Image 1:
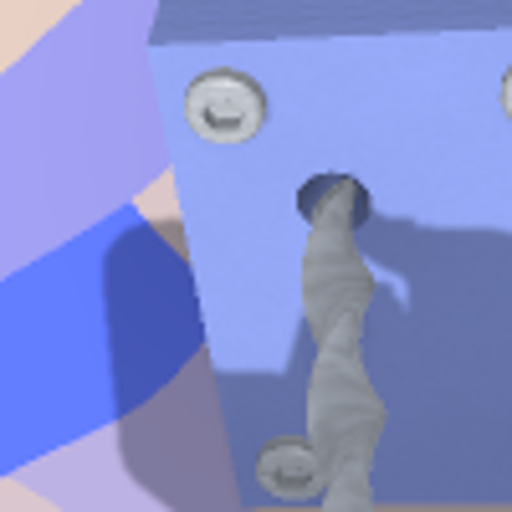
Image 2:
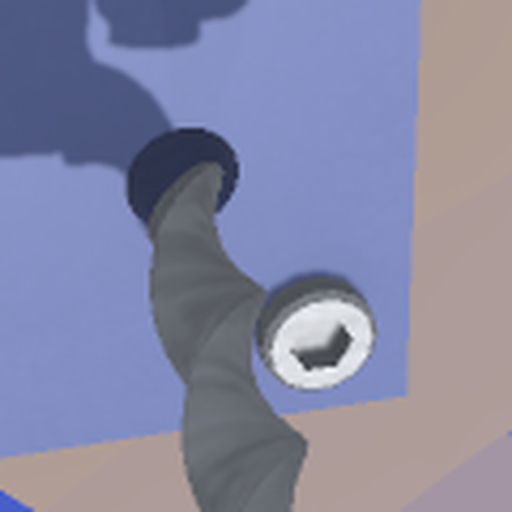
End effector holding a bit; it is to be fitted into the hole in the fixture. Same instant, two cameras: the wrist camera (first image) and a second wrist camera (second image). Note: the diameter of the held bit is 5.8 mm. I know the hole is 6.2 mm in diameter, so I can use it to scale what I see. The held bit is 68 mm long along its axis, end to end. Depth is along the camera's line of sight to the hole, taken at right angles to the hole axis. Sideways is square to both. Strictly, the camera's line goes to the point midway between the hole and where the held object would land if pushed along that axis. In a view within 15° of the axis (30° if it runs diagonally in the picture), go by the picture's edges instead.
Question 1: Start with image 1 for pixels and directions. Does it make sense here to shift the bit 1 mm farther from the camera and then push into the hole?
No. Tilt the bit's back end 8° left, pivoting on its leading end. Then make that move, and push it straight in.
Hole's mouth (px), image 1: (334, 203)
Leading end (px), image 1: (333, 205)
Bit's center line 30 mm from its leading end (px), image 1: (350, 472)
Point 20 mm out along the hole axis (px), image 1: (304, 369)
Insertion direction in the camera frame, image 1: [0.10, -0.58, 0.81]
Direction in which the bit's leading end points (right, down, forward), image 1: [-0.05, -0.58, 0.81]
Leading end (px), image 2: (184, 203)
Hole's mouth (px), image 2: (182, 179)
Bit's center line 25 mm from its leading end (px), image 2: (245, 450)
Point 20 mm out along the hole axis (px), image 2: (288, 369)
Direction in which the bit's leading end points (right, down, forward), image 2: [0.05, -0.55, 0.83]
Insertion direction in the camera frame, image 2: [-0.09, -0.56, 0.83]
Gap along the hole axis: 1 mm
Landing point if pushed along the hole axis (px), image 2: (178, 192)
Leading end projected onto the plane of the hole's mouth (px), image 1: (335, 195)
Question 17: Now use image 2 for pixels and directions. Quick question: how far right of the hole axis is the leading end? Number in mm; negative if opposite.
0
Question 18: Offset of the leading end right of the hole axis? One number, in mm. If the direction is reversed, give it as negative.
0
